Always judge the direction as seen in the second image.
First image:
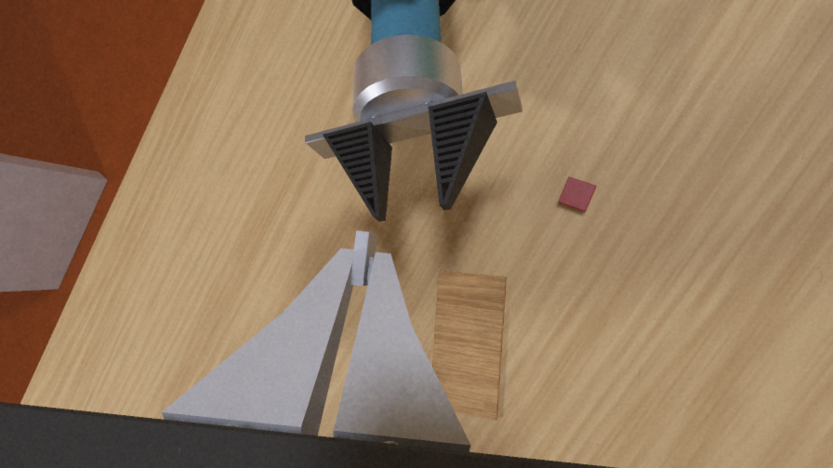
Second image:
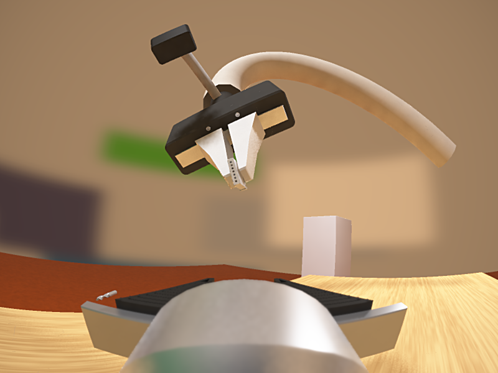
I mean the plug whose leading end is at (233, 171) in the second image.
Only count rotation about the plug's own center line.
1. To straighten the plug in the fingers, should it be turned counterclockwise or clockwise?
counterclockwise
